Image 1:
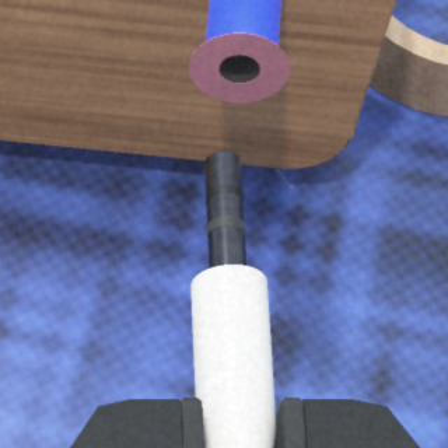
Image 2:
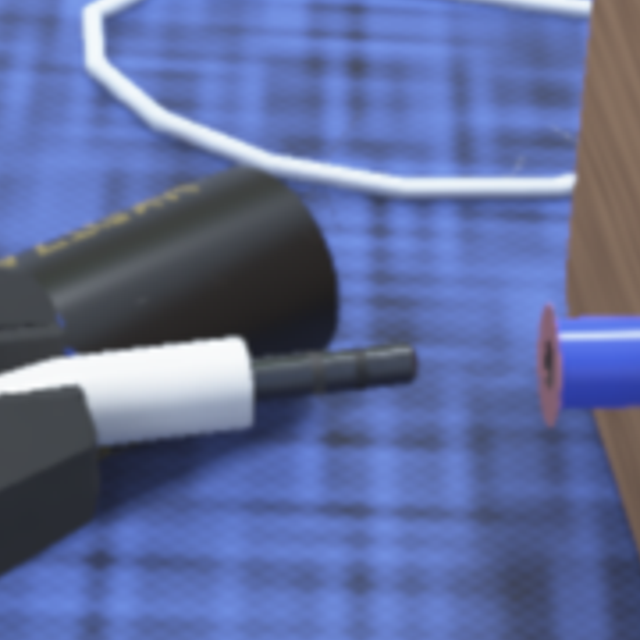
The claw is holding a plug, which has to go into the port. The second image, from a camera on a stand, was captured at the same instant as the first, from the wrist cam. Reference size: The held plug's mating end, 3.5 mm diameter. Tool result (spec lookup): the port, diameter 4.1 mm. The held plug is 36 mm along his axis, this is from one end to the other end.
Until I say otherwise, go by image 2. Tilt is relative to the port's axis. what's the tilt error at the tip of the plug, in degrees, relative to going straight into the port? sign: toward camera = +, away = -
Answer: -5°
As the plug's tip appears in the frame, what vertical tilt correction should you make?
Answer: Tip tilted down
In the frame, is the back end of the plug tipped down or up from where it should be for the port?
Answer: down
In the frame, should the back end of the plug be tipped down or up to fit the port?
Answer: up
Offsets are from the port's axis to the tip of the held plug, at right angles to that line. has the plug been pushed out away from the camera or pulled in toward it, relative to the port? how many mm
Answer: pushed out away from the camera, 1 mm
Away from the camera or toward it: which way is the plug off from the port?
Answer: away
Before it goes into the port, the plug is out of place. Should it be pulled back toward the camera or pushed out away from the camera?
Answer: Pulled back
